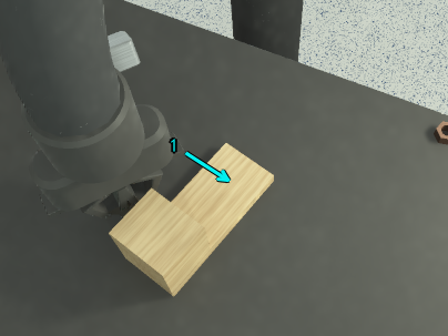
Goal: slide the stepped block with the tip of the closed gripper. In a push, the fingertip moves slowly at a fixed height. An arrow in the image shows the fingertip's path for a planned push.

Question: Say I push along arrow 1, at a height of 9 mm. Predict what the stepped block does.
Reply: It slides, and turns clockwise by about 20° (seen from above).

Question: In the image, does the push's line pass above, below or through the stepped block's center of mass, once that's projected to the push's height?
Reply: Above it

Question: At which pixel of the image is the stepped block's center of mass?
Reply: (178, 231)

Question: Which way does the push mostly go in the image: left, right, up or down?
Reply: right

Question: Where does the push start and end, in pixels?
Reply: From (186, 153) to (227, 180)
